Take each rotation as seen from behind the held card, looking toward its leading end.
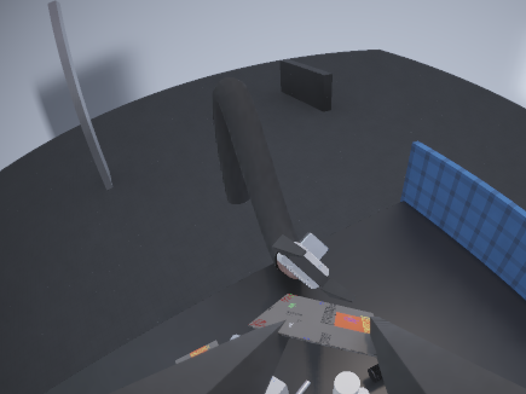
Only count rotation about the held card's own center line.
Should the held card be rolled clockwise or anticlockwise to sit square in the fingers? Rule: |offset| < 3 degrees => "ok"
anticlockwise
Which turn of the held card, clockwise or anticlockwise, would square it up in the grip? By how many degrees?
anticlockwise, 14 degrees
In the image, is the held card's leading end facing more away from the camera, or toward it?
away
